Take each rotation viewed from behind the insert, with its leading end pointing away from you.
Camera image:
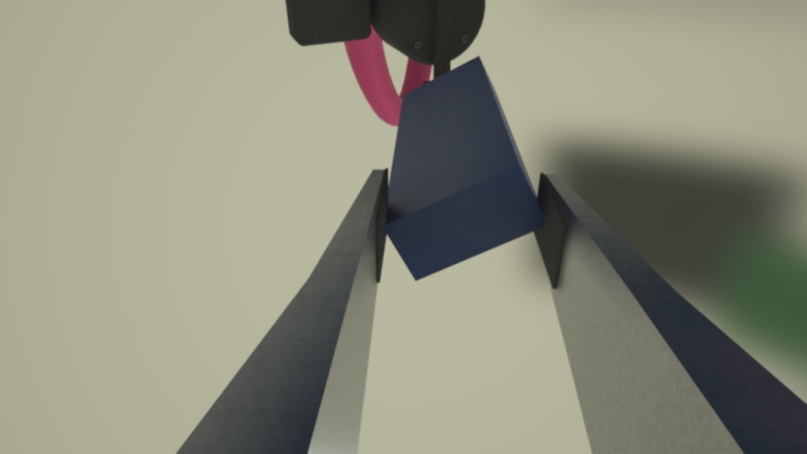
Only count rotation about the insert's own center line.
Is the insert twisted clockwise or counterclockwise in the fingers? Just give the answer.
counterclockwise
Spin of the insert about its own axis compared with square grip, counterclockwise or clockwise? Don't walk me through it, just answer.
counterclockwise
